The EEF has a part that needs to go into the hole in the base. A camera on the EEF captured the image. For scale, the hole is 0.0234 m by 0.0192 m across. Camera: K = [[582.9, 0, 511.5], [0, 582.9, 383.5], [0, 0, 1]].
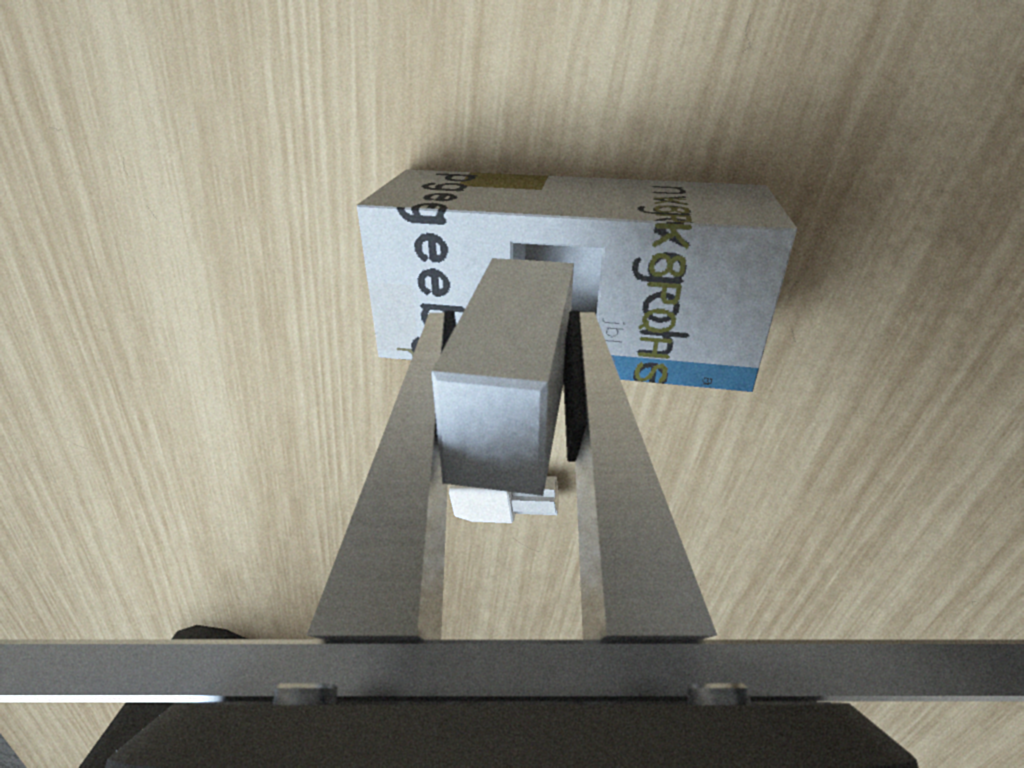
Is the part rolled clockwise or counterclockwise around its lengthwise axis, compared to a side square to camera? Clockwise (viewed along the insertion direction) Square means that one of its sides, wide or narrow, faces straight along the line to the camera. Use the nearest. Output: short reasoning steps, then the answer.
Across its leading end, its midline runs from [498, 304] to [566, 310]
Square to the camera, that would run from [499, 296] to [565, 318]
So it's rolled about 15° counterclockwise
So: Counterclockwise
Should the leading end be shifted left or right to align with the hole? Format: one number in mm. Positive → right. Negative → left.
3.6
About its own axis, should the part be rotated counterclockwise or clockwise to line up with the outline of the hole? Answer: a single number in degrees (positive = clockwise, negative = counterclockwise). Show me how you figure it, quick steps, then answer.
Across its leading end, its midline runs from [498, 304] to [566, 310]
Matched to the hole, that would run from [498, 304] to [566, 310]
So it's rolled about 0°
So: 0
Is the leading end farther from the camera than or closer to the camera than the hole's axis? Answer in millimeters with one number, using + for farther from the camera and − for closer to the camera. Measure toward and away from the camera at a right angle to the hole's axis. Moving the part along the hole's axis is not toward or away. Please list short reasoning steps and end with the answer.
Leading end at [532, 307], hole at [554, 296]
Gap along the axis ≈ 28.9 mm
Pushed straight in, it lands at [552, 249]
Its miss has a component of 44.7 px closer to the camera
Scale that way ≈ 4.29 px/mm
Offset = 44.7 / 4.29 = 10.4 mm
So: -10.4
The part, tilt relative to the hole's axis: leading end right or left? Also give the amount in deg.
0 degrees
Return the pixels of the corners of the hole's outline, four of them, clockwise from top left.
[512, 243], [602, 249], [593, 346], [512, 339]
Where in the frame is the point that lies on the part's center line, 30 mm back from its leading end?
[499, 408]
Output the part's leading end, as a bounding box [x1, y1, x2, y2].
[497, 260, 569, 350]
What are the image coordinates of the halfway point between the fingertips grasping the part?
[511, 335]
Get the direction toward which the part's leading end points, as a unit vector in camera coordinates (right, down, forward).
[0.17, -0.55, 0.82]
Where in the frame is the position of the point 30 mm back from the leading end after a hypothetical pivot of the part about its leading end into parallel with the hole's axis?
[498, 406]
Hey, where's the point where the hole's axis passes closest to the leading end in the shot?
[536, 362]
